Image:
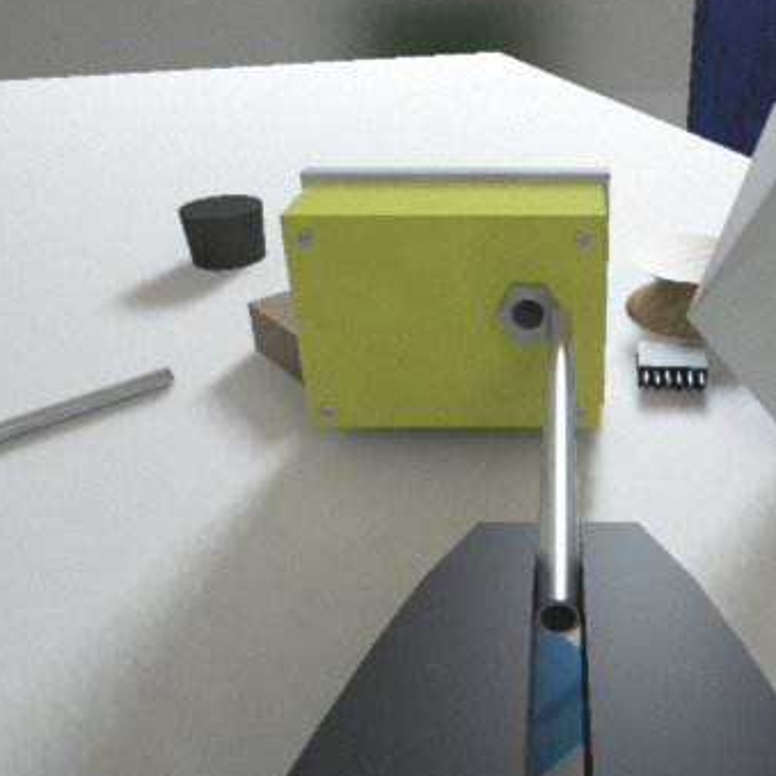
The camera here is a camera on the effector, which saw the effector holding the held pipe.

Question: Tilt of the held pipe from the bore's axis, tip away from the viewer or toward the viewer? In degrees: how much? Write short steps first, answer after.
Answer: If it were straight, the held pipe would be seen about 26° from end-on
It's seen about 22° from end-on
Its rear end leans 26 - 22 = 4° toward the viewer, so its tip points away from the viewer
Final answer: Away, 4 degrees
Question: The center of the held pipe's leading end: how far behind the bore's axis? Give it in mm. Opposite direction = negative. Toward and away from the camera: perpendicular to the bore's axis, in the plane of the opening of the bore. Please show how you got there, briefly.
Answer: Tip at [559, 318], bore at [528, 314]
Gap along the axis ≈ 2.9 mm
Pushed straight in, it lands at [559, 313]
Its miss has a component of 2.2 px toward the viewer
Scale that way ≈ 3.57 px/mm
Offset = 2.2 / 3.57 = 0.6 mm
Final answer: -0.6
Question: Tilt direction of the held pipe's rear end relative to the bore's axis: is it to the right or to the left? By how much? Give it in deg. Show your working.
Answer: Tip at [559, 318]
50 mm back along its center line: [559, 415]
If it were straight, that would be at [559, 428]
The difference has a component of 1.3 px to the left
At about 5.13 px/mm, that's 1.3 / 5.13 = 0.3 mm
Its rear end leans asin(0.3 / 50) = 0° that way
Final answer: 0 degrees
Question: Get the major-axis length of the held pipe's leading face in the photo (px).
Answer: 25 px
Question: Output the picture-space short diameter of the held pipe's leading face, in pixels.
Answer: 23 px
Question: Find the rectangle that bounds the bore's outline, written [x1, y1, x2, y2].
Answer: [511, 299, 544, 329]
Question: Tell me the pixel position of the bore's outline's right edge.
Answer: [544, 315]
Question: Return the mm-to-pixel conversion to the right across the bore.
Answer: 3.9
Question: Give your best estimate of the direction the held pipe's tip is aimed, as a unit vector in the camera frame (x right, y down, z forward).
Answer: [0.00, -0.38, 0.93]
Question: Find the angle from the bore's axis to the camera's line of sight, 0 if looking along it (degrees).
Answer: 25 degrees
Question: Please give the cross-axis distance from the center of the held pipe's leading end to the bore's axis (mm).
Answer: 8.0 mm
